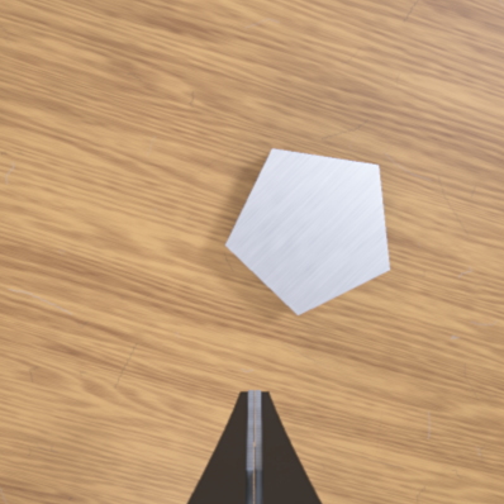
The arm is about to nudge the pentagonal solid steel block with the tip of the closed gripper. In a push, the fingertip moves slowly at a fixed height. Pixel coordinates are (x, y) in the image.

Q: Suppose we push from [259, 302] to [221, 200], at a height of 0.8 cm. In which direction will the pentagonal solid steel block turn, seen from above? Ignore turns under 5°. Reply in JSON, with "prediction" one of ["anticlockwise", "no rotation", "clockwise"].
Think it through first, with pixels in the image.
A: In the image, it goes mostly up.
The center of mass is at [310, 228].
The push's line passes left of the center of mass.
Pushing up, left of the center of mass, turns it clockwise.
Answer: {"prediction": "clockwise"}
